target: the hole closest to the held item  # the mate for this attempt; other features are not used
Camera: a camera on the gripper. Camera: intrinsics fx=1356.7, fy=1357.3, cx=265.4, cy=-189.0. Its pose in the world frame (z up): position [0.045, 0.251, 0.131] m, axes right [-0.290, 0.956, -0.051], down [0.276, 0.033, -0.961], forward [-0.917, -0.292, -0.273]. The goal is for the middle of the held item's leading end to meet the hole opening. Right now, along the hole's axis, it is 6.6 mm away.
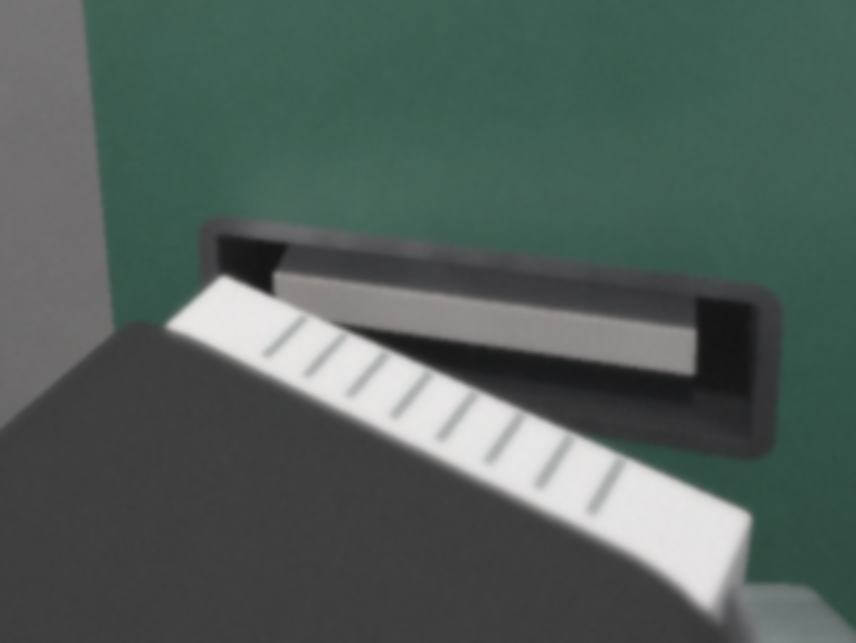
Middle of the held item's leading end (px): (454, 444)
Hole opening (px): (473, 333)
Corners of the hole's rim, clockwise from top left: (216, 232), (760, 303), (752, 442), (225, 359)
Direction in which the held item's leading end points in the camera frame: [0.58, -0.27, 0.77]
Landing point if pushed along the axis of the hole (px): (474, 356)
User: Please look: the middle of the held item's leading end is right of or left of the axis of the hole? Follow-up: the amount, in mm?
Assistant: 0.3 mm right
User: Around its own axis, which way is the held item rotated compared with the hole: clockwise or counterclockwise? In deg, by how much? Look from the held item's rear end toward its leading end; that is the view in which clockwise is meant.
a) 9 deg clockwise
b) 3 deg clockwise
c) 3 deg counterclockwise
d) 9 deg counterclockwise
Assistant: b
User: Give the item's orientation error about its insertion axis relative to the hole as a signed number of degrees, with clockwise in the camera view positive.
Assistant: 3°
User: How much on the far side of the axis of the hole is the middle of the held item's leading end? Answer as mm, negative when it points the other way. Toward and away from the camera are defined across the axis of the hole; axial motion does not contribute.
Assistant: 1.4
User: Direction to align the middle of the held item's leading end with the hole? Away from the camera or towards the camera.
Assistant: Towards
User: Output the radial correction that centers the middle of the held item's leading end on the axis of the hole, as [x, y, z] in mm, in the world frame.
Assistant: [0.0, -0.1, 1.4]
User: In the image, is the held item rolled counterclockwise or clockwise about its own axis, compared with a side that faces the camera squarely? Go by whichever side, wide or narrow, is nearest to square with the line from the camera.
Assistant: Counterclockwise
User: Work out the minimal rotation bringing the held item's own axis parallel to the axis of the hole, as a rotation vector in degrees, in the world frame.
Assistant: [0, -1, 19]
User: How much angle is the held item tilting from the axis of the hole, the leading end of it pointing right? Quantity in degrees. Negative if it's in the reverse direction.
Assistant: 18
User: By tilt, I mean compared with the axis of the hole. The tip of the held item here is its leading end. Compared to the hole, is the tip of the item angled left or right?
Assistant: Right.
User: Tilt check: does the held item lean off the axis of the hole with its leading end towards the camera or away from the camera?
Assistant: Towards
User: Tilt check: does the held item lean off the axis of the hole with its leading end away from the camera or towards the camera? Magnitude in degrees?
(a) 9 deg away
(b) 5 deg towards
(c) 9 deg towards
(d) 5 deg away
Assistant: b
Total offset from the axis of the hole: 1.4 mm
